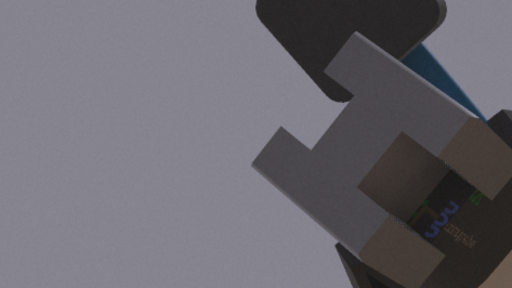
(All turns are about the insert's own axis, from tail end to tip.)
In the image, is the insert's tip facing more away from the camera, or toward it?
Toward

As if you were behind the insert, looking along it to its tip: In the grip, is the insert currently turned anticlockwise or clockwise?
Clockwise
